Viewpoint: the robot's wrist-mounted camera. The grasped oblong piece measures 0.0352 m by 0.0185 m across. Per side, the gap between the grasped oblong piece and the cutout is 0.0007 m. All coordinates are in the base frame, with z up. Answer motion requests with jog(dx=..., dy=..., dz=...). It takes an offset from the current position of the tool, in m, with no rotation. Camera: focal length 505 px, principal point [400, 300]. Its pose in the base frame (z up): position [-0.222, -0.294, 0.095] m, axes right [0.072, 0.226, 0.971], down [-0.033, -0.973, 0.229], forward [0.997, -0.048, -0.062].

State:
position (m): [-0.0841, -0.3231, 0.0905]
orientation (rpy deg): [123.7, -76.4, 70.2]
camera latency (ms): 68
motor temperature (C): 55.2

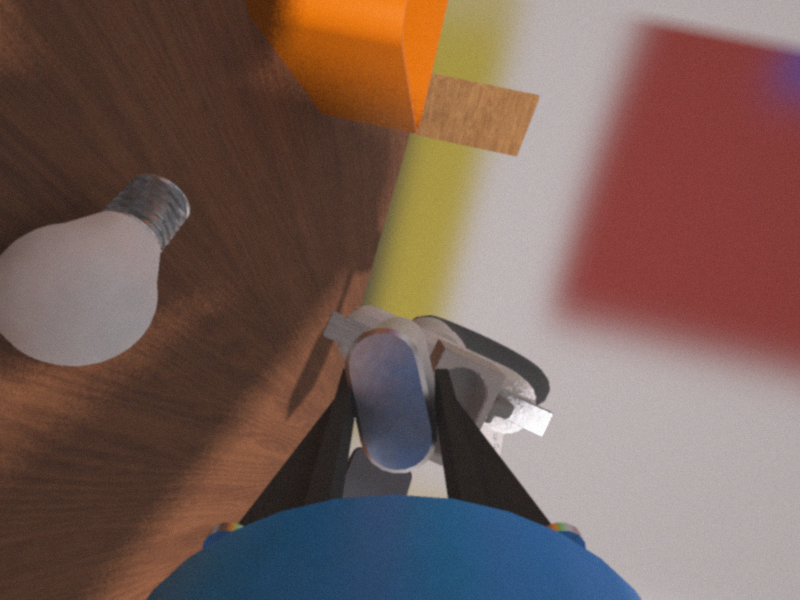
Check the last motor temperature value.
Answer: 55.2 C
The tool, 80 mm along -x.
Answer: jog(dx=-0.0800, dy=0.0000, dz=0.0000)
